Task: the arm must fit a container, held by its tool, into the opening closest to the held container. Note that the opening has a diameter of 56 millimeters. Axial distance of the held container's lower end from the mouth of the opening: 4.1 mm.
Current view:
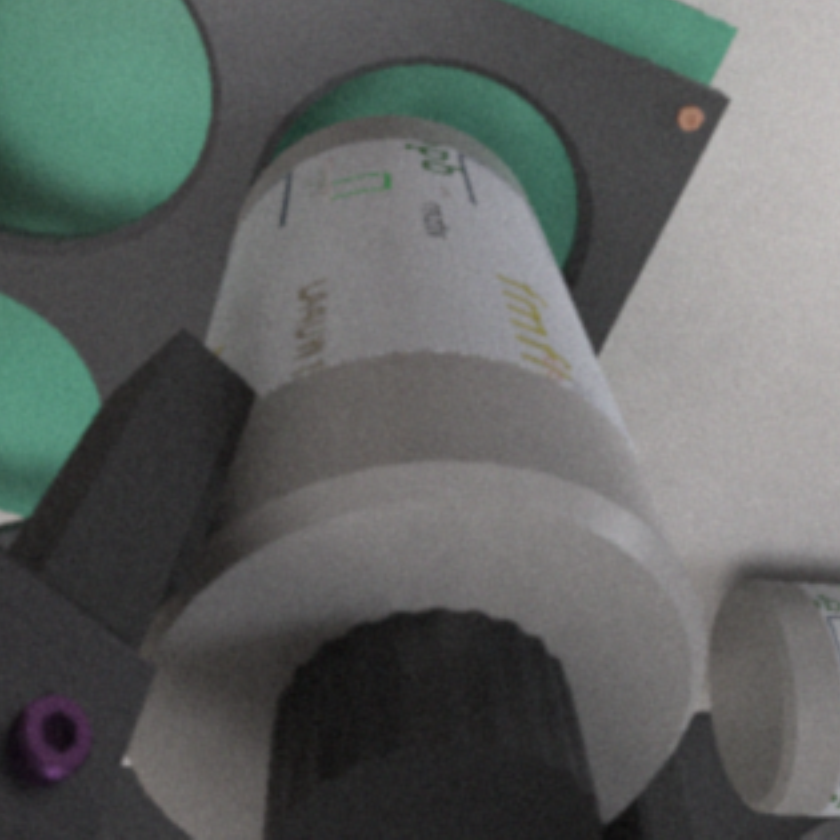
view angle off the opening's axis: 23°
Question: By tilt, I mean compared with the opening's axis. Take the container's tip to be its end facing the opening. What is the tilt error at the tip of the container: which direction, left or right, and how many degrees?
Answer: Left, 3°
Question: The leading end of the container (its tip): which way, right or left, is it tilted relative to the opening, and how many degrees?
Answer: Left, 3°
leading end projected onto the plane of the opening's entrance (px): (388, 244)
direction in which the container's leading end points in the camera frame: [-0.13, -0.39, 0.91]
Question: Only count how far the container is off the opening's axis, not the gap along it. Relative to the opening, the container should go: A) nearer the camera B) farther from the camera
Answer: A
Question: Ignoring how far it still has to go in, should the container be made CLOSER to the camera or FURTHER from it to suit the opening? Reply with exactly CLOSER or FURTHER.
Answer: CLOSER
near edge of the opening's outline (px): (426, 68)
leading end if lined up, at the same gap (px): (422, 236)
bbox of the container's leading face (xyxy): [247, 123, 524, 371]
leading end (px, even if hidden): (388, 254)
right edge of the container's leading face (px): (524, 252)
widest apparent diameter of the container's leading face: 277 px
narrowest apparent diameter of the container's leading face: 246 px
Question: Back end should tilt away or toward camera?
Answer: toward
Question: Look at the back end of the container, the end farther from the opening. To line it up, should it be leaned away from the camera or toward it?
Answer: Toward it
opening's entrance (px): (421, 226)
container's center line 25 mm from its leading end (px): (394, 330)
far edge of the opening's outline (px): (417, 366)
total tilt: 4°
